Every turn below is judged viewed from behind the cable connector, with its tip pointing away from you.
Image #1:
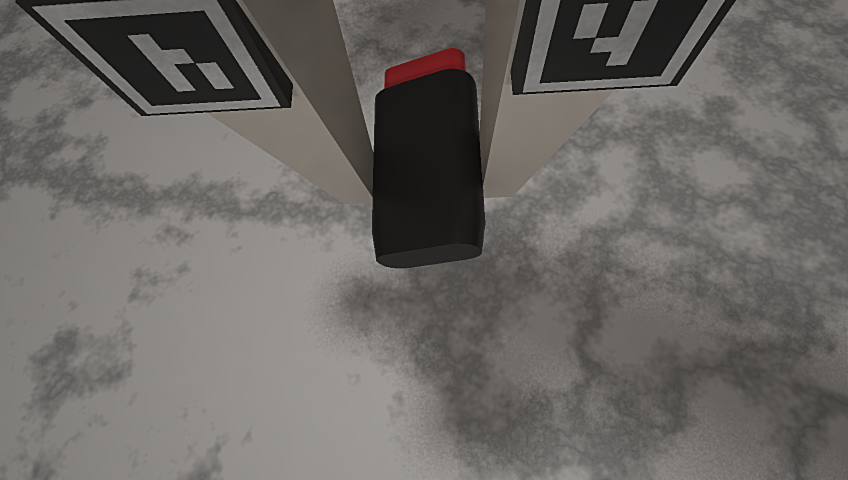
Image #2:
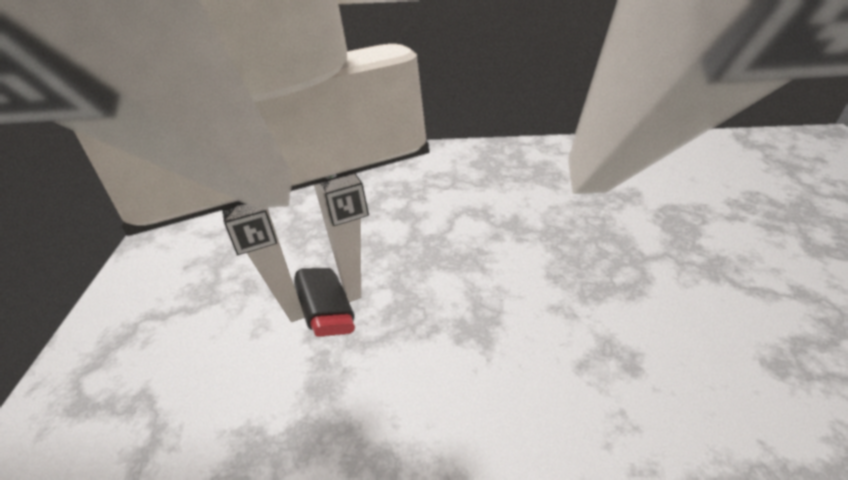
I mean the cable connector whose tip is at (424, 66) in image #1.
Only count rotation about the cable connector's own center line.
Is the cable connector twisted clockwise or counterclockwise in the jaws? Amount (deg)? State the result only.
20° counterclockwise
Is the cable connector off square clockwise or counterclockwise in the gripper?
counterclockwise
